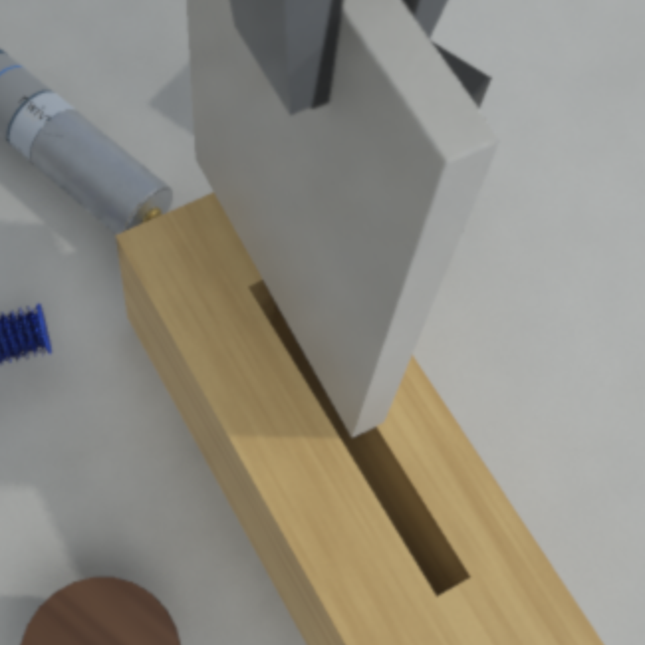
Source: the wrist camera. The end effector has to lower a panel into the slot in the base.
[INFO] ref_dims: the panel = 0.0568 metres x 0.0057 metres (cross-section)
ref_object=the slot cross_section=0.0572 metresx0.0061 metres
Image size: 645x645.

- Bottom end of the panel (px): x=284, y=283
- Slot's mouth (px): x=352, y=423
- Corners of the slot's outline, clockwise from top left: x=247, y=286, x=279, y=271, x=471, y=577, x=436, y=597
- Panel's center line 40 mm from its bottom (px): x=298, y=147
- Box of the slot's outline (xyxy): [247, 271, 471, 597]
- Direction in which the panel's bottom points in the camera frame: [0.00, 0.42, 0.91]
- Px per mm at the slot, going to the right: 6.4
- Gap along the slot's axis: 0.3 mm
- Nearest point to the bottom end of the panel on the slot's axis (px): x=353, y=422
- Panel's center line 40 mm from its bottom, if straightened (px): x=306, y=144
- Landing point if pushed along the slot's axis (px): x=284, y=284
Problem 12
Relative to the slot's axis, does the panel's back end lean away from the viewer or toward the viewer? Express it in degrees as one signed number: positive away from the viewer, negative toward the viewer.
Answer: -1.1
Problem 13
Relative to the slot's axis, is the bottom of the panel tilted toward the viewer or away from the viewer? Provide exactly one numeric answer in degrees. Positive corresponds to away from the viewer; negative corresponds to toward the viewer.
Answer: +1.1
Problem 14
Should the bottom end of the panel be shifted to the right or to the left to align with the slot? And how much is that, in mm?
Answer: Right, 16.3 mm
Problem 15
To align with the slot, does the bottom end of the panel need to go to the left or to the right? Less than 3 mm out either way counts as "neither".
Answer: Right
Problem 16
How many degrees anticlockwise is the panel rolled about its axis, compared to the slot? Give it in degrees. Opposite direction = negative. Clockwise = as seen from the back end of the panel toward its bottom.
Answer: -2.3
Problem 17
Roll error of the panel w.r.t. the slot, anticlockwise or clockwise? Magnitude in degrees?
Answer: Clockwise, 2.3°
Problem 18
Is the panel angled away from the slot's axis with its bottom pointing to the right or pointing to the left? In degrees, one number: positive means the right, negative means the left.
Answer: +1.4
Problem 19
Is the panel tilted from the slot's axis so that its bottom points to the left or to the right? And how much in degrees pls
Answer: Right, 1.4°
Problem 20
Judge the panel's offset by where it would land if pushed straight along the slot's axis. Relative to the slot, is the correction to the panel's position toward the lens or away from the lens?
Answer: Toward the lens
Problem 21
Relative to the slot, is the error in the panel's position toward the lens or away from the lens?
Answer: Away from the lens
